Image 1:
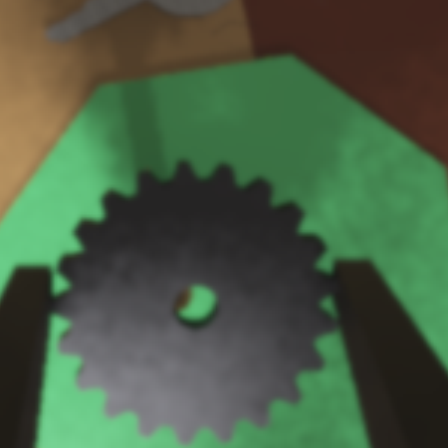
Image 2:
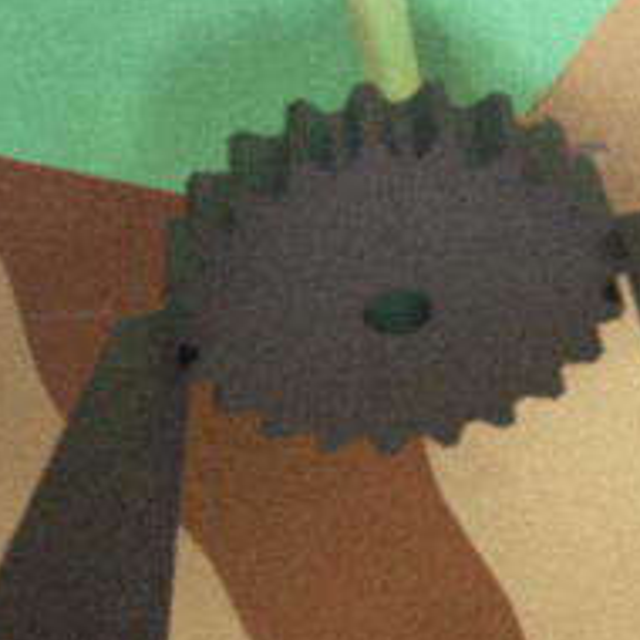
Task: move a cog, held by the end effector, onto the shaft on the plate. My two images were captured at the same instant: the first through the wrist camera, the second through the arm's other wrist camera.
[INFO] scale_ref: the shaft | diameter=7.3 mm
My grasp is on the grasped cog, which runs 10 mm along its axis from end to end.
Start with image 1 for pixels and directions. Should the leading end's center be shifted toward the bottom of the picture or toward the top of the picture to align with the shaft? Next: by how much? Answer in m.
down, 0.0001 m
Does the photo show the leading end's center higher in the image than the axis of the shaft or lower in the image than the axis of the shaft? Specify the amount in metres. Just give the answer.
higher, 0.0001 m
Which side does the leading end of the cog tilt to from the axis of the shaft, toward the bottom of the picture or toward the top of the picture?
up
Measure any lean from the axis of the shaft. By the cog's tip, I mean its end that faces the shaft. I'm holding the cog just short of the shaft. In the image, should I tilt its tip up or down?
Down
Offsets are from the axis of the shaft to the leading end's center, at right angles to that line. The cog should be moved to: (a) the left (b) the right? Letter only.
a
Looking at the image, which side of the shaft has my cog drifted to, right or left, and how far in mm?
Right, 3.3 mm
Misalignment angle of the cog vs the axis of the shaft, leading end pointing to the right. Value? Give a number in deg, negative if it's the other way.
0
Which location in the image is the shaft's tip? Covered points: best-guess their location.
[174, 294]
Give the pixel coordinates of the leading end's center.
[193, 298]
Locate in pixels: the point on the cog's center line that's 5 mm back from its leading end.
[194, 303]
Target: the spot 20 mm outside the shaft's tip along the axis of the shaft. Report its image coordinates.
[176, 301]
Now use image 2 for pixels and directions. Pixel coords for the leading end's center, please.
[388, 250]
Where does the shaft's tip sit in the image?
[403, 165]
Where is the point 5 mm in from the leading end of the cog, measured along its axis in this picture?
[393, 282]
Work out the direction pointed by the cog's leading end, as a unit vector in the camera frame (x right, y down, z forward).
[-0.08, -0.67, 0.74]
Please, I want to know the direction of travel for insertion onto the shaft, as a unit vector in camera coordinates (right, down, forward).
[-0.10, -0.75, 0.65]
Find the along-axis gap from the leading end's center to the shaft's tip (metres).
0.0118 m
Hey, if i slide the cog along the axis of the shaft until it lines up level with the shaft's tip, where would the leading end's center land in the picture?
[376, 171]
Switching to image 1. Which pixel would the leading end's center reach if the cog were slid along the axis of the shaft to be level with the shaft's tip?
[191, 294]
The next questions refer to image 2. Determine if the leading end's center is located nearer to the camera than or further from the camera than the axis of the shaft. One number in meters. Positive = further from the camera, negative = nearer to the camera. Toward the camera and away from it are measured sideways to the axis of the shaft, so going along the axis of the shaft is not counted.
0.0003
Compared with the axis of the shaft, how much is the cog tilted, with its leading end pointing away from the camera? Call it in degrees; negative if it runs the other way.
7
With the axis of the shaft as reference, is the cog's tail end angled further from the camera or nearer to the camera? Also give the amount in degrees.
nearer, 7°
